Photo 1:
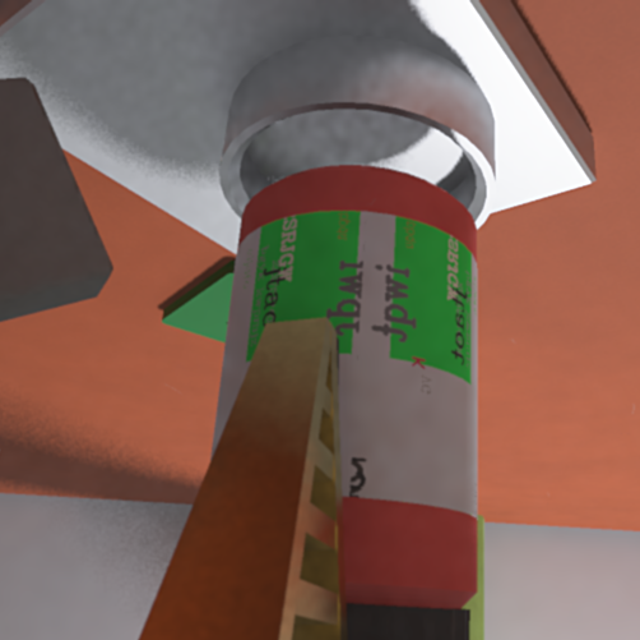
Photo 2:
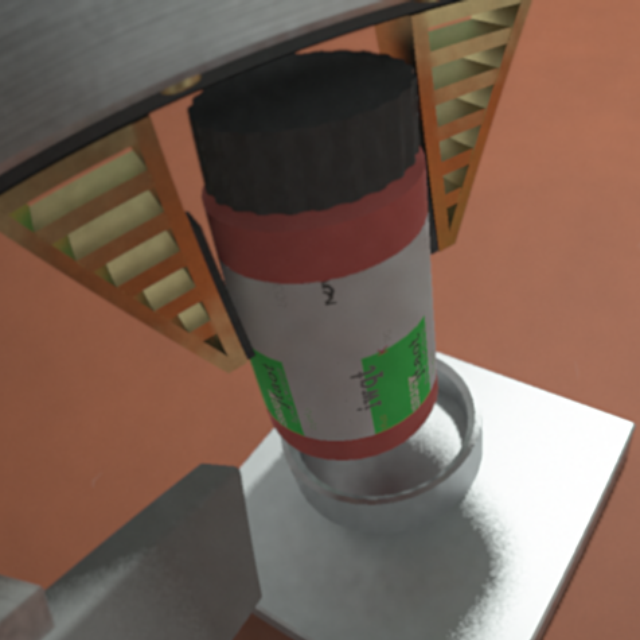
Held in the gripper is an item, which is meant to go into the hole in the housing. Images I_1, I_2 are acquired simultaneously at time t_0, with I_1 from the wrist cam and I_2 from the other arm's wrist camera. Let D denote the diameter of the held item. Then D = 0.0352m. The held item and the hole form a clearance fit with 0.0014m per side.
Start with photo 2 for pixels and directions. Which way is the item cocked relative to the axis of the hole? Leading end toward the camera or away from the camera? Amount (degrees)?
Toward, 1.0 degrees
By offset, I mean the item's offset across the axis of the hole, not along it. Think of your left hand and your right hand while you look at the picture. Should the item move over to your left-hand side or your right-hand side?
It should move over to the right-hand side.
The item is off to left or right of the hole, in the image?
Left
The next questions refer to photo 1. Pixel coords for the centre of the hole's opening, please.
[356, 196]
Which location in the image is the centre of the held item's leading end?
[359, 224]
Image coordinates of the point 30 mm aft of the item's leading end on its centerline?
[347, 417]
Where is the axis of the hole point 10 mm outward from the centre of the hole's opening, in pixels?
[352, 251]
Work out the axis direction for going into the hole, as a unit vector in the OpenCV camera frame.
[0.07, -0.93, 0.37]
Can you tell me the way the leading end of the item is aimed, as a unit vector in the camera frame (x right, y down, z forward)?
[0.06, -0.94, 0.33]
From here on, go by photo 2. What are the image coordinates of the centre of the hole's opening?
[379, 416]
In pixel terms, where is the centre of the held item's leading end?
[353, 397]
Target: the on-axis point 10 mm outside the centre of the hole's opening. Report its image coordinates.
[372, 385]
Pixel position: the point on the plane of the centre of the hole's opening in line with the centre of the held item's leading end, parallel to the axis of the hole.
[359, 420]
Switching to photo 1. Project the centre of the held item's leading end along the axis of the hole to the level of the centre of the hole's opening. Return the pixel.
[362, 181]
